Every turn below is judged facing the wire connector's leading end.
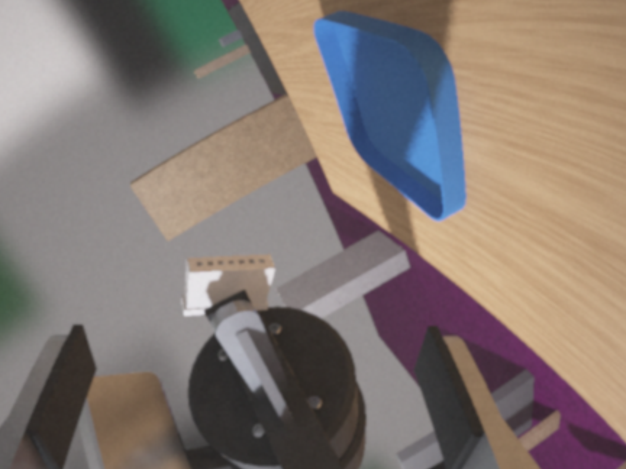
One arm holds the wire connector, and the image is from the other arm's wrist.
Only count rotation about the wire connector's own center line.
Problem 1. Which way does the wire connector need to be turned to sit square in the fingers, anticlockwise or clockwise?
Anticlockwise
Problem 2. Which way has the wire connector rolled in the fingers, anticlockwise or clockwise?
Clockwise
